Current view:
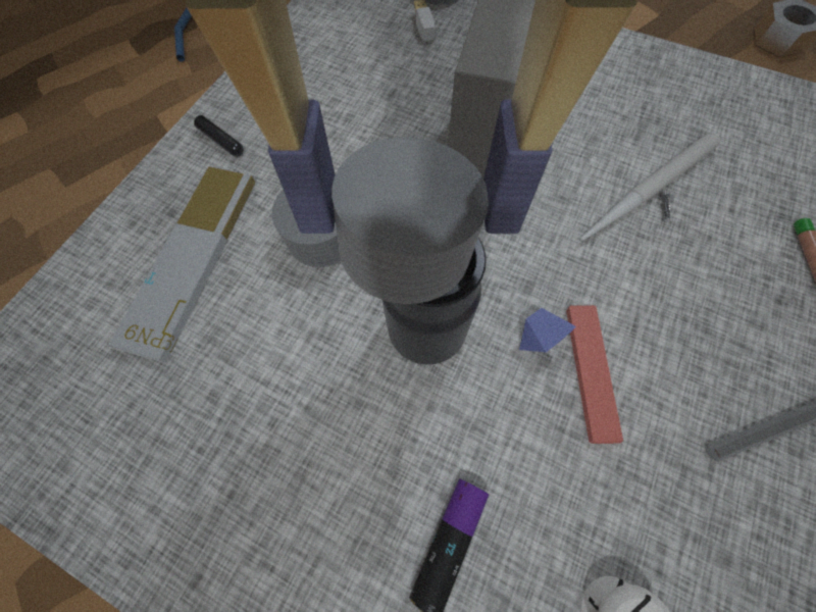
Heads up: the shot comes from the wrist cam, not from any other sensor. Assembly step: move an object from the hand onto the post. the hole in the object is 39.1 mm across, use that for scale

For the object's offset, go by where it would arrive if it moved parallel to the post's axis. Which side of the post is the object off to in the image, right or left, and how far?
Left, 9.7 mm
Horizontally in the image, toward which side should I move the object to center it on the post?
The right.
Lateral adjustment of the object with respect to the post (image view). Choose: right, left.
Right
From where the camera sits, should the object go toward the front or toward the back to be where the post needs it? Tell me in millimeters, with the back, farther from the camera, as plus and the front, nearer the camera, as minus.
+3.0 mm
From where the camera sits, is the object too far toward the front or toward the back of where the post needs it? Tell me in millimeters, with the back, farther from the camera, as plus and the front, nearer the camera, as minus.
-3.0 mm
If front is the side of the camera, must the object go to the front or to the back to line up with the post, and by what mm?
To the back, 3.0 mm.
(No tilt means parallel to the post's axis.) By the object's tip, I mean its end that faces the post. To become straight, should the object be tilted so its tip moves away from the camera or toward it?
It should be tilted so its tip moves away from the camera.
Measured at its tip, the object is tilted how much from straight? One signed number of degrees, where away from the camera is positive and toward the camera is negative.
-6°
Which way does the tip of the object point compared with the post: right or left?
Left
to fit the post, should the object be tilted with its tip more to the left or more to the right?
right
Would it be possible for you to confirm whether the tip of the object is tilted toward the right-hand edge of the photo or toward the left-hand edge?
It is tilted toward the left-hand edge.
